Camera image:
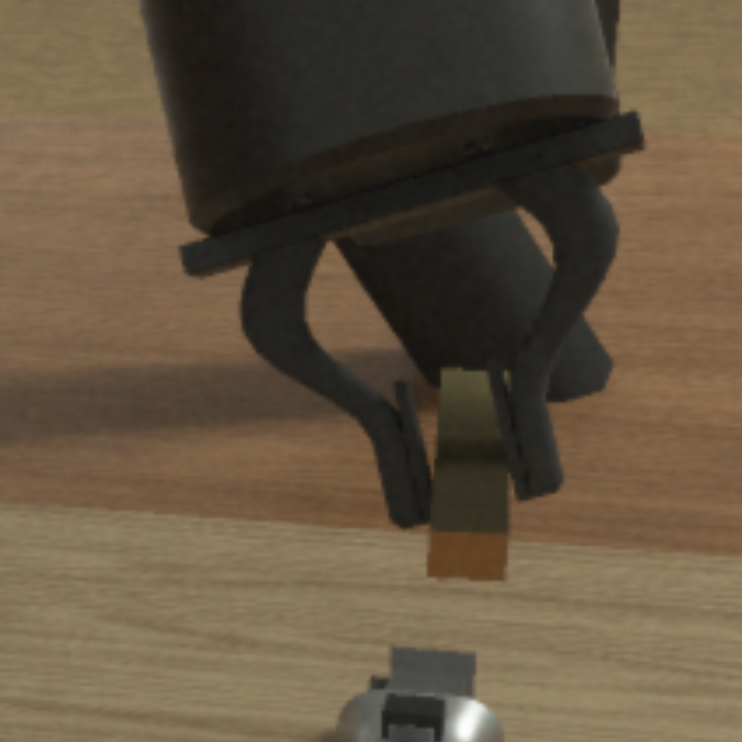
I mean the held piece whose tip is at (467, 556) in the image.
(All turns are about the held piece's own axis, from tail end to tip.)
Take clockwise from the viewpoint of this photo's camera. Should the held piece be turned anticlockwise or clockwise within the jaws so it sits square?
Anticlockwise
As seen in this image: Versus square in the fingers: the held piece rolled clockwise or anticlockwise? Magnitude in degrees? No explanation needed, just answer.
Clockwise, 18°
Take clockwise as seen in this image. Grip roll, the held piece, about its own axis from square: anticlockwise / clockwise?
Clockwise
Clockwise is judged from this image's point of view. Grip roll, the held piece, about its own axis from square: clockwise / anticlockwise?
Clockwise
